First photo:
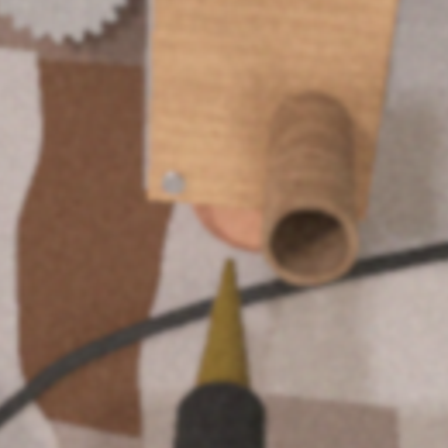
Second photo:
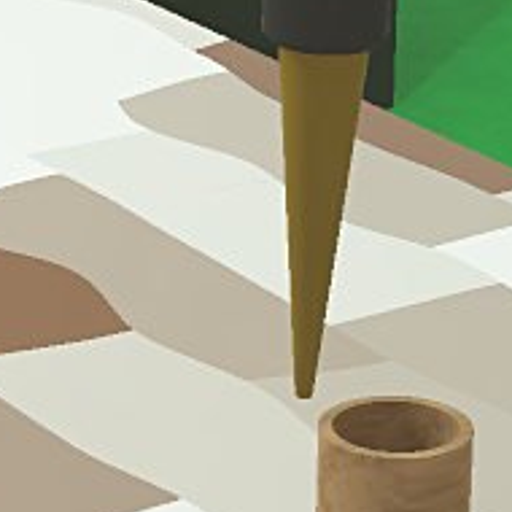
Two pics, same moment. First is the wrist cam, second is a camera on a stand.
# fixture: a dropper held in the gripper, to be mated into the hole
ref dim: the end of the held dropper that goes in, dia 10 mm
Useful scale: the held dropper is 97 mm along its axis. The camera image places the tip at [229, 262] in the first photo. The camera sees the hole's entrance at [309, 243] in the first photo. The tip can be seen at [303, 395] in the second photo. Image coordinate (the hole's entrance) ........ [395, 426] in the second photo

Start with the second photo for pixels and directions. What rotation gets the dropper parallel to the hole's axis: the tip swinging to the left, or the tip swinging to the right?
Right
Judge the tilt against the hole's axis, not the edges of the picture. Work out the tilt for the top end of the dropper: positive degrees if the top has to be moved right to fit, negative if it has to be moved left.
-1.8°
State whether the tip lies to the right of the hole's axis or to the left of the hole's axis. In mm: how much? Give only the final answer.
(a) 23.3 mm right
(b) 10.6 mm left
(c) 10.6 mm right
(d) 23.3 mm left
b
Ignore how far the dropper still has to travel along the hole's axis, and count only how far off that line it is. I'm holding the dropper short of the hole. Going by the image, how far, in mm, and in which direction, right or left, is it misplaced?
10.6 mm, left
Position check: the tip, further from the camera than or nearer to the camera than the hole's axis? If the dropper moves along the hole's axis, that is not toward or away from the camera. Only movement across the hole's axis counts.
Nearer
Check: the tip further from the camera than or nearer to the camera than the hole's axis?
Nearer
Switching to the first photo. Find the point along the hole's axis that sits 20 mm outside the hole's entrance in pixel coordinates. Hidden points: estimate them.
[308, 305]
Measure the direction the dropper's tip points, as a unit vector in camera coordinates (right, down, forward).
[-0.05, -0.62, 0.79]
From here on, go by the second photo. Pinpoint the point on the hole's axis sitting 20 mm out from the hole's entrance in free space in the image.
[401, 264]
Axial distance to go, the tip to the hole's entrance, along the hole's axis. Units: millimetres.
7.5 mm
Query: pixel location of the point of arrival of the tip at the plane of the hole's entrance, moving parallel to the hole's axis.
[302, 456]
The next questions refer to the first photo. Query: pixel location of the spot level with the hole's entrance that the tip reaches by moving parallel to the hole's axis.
[232, 240]
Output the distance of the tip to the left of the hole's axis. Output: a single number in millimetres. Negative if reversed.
14.0
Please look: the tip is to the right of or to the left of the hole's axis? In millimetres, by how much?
Left, 14.0 mm
